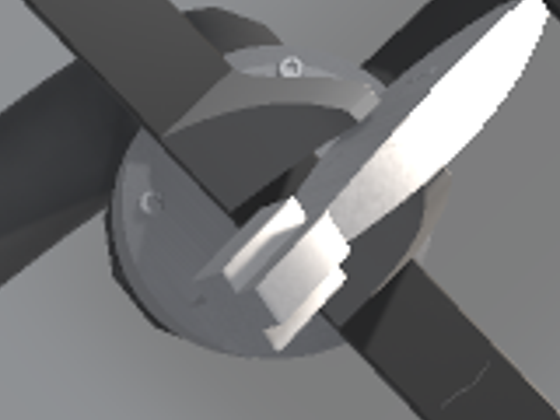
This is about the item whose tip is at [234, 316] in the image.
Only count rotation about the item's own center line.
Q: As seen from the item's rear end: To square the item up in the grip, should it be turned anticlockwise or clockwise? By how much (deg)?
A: clockwise, 15°
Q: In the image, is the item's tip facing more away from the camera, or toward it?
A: toward
